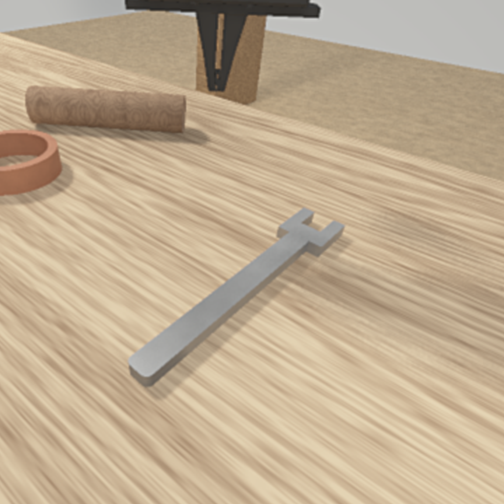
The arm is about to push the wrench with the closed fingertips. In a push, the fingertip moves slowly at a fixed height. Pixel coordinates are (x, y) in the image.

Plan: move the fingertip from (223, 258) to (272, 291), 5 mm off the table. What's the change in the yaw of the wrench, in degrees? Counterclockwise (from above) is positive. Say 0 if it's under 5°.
14
